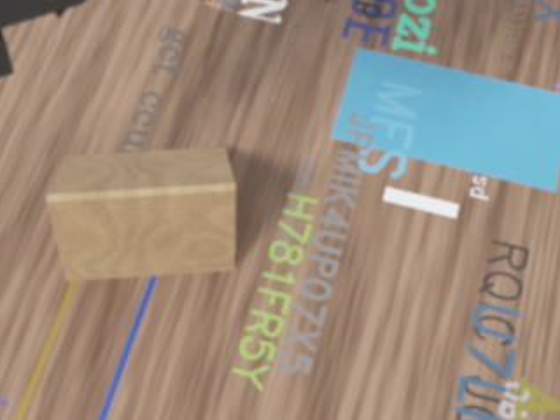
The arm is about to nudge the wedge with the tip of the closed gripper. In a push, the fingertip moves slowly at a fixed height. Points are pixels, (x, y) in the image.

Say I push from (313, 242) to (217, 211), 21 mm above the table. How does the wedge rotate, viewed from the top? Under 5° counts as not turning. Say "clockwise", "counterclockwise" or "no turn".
no turn
